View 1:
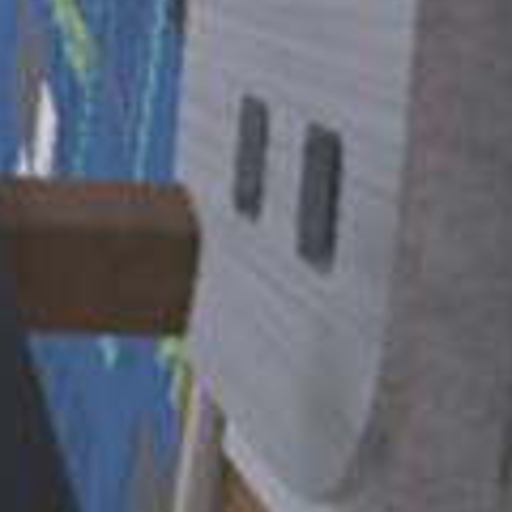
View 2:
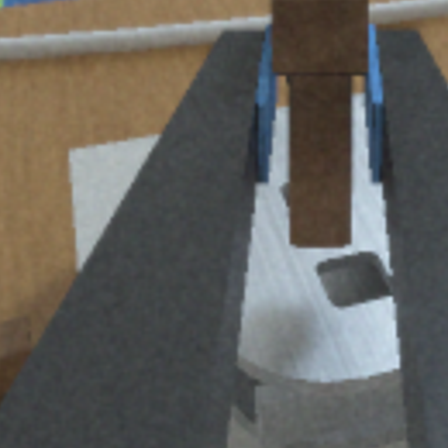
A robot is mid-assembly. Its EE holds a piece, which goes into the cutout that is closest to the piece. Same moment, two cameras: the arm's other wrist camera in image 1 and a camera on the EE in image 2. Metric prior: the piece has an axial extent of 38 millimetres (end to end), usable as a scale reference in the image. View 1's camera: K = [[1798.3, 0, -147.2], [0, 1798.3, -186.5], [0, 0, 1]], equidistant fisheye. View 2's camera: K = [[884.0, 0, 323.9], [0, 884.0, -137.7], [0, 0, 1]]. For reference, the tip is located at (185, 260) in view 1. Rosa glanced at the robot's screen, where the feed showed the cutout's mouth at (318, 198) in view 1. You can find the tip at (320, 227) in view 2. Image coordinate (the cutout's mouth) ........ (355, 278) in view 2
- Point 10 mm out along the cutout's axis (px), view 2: (355, 218)
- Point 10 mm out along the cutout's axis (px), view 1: (176, 193)
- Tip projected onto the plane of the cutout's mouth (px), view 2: (320, 279)

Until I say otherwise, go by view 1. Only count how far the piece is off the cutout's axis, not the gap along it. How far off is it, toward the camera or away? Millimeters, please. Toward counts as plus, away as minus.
-2 mm

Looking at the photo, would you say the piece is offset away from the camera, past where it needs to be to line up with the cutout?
Yes
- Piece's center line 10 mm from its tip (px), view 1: (40, 254)
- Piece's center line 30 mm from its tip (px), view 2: (320, 31)
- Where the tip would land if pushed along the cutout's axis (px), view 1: (307, 263)
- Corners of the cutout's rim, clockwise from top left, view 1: (305, 118), (345, 136), (332, 283), (293, 255)

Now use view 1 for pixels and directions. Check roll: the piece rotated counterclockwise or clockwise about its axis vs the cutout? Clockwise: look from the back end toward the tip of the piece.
Clockwise
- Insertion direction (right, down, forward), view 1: [1.00, 0.07, 0.02]

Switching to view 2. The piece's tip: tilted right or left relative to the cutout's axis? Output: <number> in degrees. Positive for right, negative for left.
0.0
